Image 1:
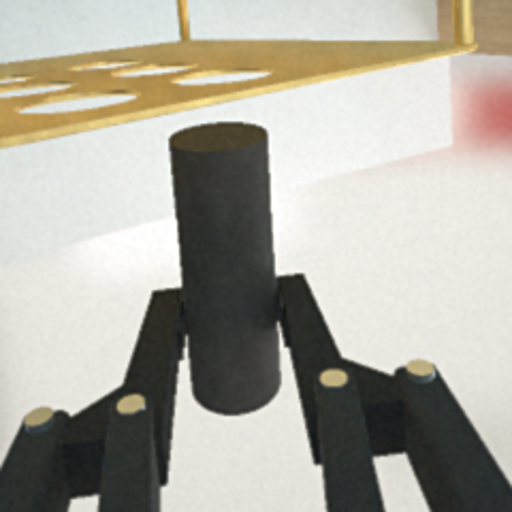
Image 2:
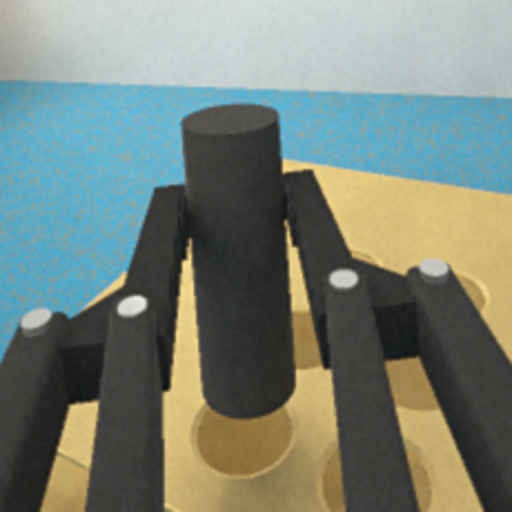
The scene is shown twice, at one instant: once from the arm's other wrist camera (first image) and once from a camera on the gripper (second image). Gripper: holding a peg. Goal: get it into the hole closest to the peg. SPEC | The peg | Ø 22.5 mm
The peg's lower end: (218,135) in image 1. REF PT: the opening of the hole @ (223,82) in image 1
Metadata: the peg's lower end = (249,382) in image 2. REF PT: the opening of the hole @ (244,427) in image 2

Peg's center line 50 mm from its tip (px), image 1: (232,331)
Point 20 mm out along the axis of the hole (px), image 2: (236,352)
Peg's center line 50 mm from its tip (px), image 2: (234,177)
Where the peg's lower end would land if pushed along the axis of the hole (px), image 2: (253,425)
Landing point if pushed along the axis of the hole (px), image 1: (213,83)
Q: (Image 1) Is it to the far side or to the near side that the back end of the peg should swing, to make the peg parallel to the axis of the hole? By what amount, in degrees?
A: Near side, 4.1°
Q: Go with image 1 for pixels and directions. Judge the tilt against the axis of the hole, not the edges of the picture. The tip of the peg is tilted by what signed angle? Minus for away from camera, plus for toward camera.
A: +4.1°
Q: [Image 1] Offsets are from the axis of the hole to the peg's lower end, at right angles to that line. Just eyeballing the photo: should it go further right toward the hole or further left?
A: It should go further right.
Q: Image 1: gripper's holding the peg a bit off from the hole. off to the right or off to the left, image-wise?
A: to the left
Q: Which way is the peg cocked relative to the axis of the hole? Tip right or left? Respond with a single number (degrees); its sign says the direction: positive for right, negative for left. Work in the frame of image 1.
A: 1.4
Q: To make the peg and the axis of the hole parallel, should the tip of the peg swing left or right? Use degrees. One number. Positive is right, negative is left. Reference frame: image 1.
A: -1.4
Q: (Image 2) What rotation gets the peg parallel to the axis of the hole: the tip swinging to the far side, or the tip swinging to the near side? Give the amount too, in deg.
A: Far side, 4.0°
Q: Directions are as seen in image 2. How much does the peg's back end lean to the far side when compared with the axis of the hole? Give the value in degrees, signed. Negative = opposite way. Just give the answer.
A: 4.0
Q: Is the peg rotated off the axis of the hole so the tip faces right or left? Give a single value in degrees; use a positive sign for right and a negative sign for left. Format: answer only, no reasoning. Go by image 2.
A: -1.6
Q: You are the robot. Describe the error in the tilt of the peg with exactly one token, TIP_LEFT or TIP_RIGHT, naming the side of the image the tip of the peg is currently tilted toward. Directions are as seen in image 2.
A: TIP_LEFT
